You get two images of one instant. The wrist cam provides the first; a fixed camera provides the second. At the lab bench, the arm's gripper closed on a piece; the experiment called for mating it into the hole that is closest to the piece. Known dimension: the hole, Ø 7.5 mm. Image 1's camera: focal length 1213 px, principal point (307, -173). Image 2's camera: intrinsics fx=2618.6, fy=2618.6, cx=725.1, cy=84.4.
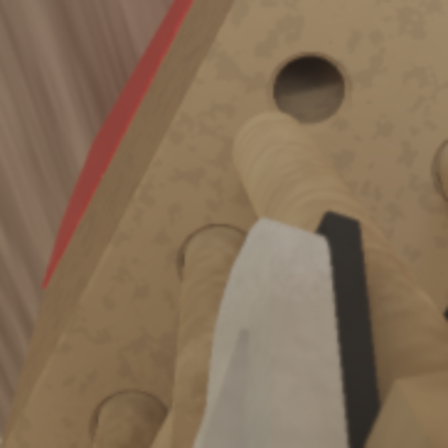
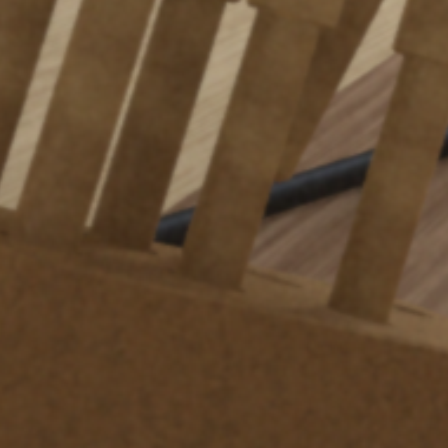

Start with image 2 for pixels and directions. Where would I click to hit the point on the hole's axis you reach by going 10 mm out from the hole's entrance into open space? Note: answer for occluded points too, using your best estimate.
(290, 196)
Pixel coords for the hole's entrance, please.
(265, 276)
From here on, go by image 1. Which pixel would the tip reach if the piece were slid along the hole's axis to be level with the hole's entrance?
(266, 100)
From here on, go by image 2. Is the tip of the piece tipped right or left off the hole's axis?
left
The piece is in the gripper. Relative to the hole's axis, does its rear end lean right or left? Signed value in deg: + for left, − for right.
-10
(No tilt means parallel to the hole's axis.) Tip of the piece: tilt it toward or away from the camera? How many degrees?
Away, 5°
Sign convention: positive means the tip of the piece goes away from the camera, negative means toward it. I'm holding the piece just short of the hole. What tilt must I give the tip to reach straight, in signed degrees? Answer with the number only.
5
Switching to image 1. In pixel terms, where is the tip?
(269, 147)
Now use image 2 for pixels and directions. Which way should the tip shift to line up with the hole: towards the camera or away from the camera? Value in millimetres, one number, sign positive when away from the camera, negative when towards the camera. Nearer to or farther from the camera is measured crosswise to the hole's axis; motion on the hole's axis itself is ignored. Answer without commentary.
-1.4
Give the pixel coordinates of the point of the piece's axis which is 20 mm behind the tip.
(336, 26)
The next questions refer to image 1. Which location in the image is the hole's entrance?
(309, 92)
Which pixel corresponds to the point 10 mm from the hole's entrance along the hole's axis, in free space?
(315, 131)
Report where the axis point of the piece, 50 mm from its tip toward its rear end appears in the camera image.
(408, 384)
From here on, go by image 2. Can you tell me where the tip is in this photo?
(259, 172)
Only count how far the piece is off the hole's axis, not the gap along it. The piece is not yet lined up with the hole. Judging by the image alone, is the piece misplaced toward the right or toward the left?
Toward the left
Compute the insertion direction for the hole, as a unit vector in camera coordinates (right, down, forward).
[-0.29, 0.96, -0.04]
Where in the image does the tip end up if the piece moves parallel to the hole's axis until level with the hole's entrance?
(231, 265)
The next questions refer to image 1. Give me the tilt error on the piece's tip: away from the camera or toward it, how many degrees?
Away from the camera, 8°
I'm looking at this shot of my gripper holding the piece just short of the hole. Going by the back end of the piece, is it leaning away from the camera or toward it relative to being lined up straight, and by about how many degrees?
Toward the camera, 8°
